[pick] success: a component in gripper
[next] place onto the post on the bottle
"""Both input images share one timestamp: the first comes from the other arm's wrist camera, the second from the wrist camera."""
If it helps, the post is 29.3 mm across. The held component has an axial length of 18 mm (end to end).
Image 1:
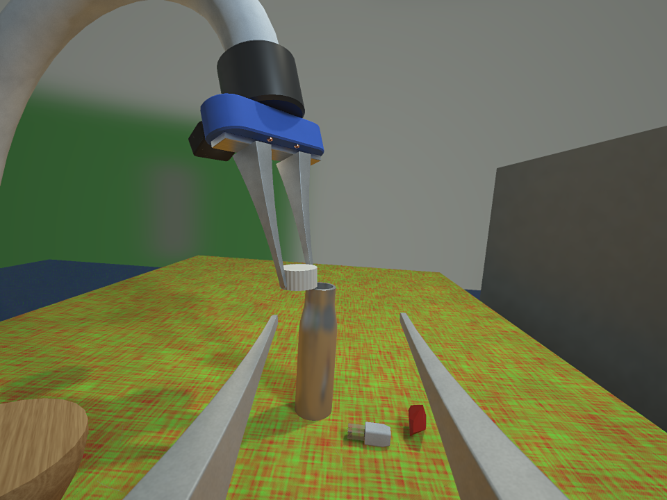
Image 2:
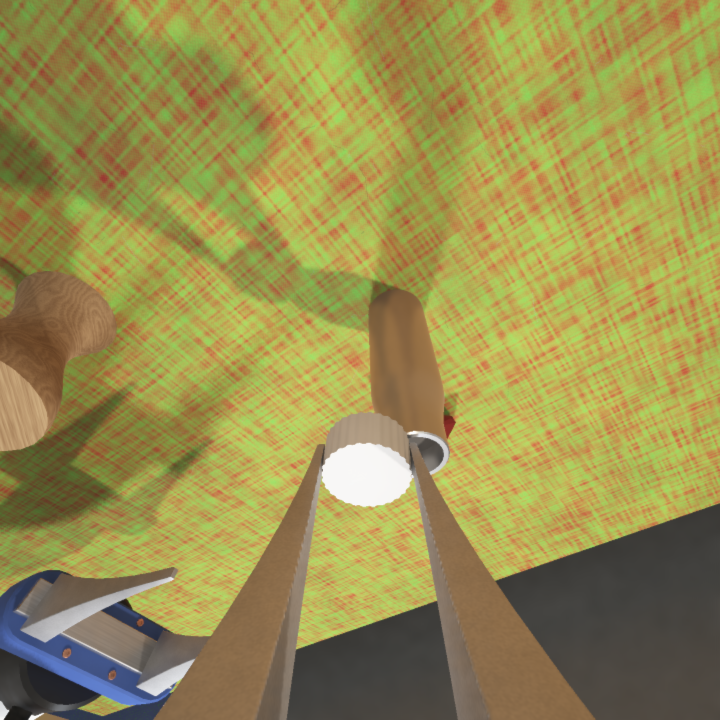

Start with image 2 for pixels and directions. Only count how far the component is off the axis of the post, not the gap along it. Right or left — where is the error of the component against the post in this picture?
Left
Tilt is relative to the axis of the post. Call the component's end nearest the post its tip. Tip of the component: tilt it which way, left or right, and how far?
2° to the left
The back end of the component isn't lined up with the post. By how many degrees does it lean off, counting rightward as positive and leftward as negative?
-2°
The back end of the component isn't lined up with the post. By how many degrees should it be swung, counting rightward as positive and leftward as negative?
+2°
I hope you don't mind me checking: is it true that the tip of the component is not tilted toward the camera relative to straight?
Yes
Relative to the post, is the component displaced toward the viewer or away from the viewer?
Toward the viewer
